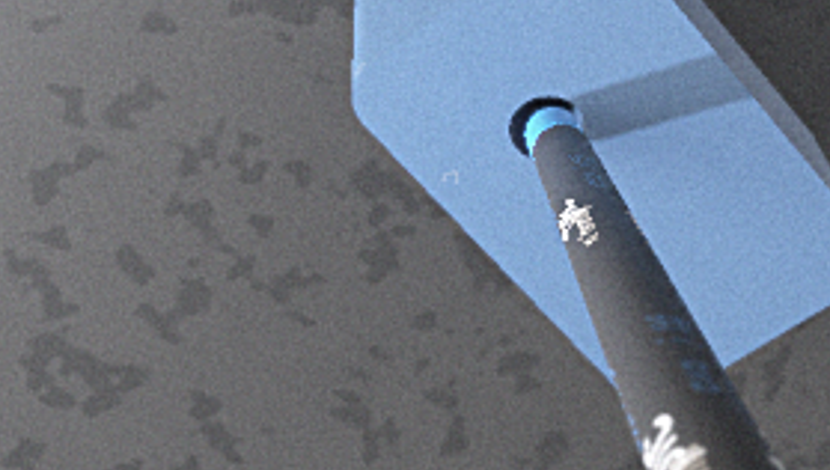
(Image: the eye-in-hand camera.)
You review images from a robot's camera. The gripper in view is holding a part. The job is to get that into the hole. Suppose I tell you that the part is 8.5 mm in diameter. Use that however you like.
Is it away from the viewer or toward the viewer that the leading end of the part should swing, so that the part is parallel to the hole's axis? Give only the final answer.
toward

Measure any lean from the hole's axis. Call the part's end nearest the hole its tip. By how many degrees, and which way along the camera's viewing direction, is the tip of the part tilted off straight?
20° away from the camera
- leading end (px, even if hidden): (552, 133)
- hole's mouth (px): (546, 128)
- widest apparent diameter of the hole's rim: 75 px
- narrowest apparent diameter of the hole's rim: 64 px
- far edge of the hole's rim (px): (553, 159)
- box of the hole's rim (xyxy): [508, 95, 584, 160]
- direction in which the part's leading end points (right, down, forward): [0.07, -0.07, 1.00]
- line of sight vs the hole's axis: 32°
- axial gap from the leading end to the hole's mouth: 2.9 mm
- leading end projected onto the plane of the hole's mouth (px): (550, 123)
